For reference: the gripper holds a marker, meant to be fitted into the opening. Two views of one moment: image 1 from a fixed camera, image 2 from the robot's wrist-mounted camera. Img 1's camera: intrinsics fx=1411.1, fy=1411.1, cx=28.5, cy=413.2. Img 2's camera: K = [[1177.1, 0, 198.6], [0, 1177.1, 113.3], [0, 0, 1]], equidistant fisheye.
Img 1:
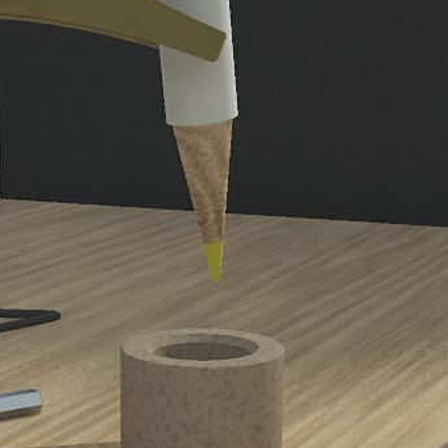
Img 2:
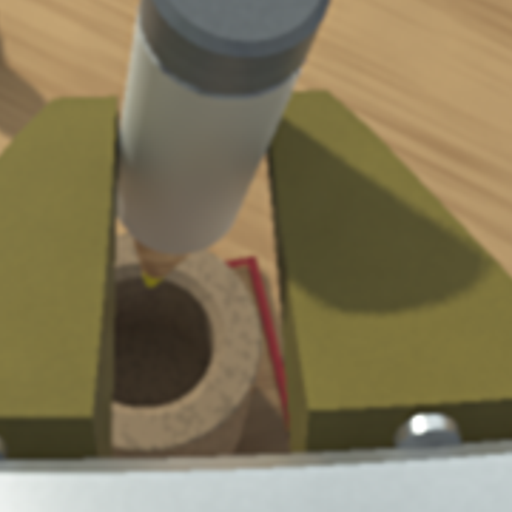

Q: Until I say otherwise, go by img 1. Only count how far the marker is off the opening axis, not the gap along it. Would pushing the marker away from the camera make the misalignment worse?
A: No

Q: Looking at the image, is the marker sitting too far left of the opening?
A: No

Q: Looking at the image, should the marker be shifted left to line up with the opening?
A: Yes

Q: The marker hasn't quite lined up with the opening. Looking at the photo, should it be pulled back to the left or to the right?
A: It should be pulled back to the left.

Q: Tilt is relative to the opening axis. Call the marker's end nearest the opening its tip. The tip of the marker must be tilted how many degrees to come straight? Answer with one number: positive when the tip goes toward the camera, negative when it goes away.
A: +5°

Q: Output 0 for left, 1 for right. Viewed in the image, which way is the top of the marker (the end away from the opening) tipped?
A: 0

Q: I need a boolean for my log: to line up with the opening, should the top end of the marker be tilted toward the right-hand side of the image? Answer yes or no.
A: yes

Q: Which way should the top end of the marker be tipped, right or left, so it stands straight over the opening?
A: It should be tipped right.
